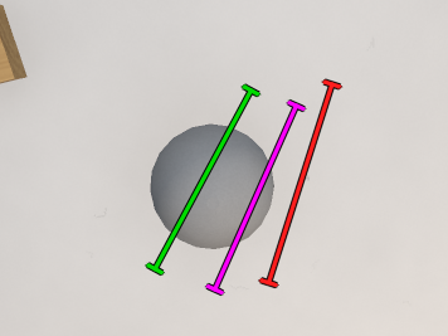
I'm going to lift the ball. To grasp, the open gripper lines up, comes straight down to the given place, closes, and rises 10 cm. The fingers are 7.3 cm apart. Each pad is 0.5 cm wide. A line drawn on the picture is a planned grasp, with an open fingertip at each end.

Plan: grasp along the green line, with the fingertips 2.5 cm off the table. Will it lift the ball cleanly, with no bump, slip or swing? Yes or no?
Yes
